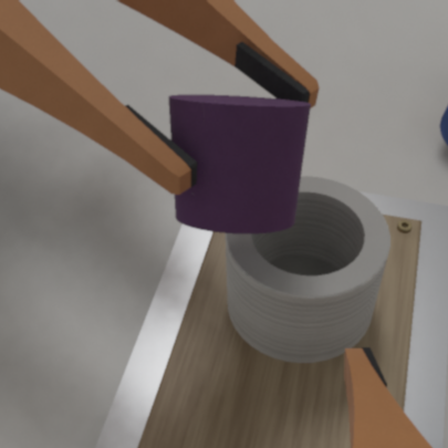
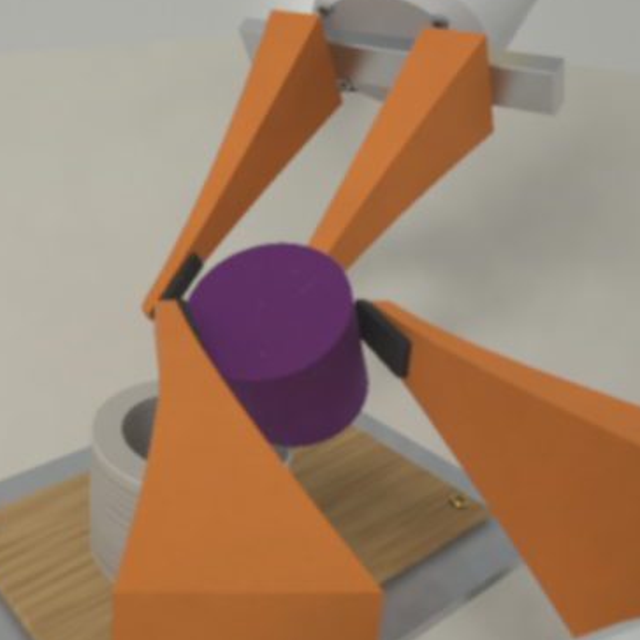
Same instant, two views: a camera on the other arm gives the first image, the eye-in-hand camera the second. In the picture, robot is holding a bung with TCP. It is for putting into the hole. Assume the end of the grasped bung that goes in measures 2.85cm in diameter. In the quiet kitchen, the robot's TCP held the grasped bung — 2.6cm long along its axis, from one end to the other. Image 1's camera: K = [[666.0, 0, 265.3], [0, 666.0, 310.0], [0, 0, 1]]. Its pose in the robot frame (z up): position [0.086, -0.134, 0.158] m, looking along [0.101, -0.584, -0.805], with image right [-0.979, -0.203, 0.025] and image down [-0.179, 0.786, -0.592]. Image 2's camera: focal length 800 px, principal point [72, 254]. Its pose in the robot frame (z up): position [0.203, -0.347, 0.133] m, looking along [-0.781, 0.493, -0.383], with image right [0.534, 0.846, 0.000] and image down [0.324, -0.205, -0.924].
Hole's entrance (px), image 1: [307, 231]
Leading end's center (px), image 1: [235, 218]
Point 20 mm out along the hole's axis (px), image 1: [314, 171]
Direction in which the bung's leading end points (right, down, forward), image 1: [-0.05, 0.93, 0.36]
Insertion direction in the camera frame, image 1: [-0.03, 0.59, 0.81]
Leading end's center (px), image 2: [297, 385]
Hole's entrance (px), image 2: [189, 430]
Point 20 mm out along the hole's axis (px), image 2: [195, 346]
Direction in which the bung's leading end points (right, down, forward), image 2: [0.41, 0.64, 0.65]
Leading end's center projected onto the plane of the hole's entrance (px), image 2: [289, 447]
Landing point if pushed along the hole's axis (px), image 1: [236, 260]
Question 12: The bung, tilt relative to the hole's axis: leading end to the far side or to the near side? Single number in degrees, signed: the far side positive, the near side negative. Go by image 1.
-33
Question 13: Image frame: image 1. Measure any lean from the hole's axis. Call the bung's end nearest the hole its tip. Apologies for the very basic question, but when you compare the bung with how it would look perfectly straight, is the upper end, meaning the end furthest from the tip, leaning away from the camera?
Yes
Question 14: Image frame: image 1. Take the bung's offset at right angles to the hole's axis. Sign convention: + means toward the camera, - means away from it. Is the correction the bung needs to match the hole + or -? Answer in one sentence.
The correction is -.
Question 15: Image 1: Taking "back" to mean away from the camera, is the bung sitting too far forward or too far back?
too far forward
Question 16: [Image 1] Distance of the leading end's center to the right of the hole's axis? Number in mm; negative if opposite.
-17.4
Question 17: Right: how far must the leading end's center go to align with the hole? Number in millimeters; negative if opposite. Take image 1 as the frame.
17.4
